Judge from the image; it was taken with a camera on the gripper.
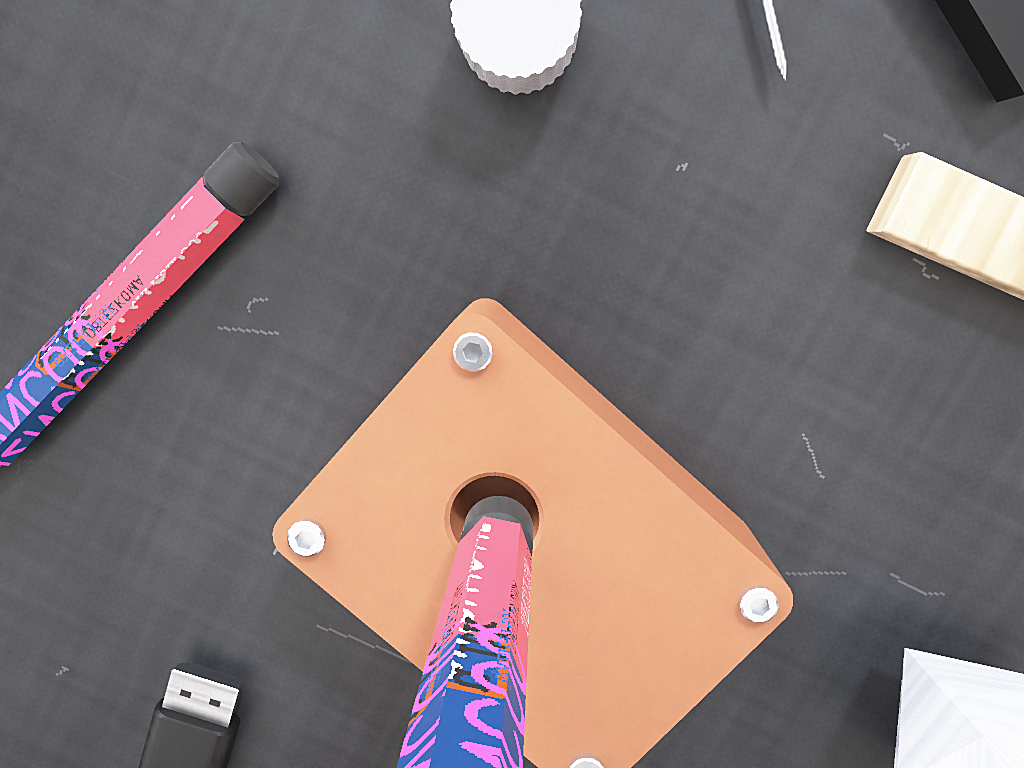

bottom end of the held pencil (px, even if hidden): (499, 527)
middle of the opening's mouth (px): (494, 520)
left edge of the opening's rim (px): (449, 513)
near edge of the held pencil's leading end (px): (503, 500)
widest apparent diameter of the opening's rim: 90 px
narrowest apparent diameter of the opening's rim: 85 px
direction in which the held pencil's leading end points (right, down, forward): [0.03, -0.18, 0.98]
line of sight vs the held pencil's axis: 19.7°
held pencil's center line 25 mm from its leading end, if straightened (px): (489, 594)
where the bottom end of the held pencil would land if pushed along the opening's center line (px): (501, 510)
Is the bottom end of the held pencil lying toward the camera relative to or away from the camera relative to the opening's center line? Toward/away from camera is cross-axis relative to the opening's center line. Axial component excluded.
toward
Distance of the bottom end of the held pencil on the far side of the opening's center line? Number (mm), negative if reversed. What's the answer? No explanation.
-2.0
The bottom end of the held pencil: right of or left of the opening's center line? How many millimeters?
right, 0.9 mm
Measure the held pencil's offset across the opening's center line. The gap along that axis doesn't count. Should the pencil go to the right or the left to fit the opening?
It should go to the left.
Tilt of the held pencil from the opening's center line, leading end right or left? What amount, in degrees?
right, 0.2°
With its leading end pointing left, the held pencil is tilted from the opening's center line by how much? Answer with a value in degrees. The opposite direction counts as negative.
-0.2
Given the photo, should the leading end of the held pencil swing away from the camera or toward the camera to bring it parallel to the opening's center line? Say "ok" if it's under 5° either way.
ok
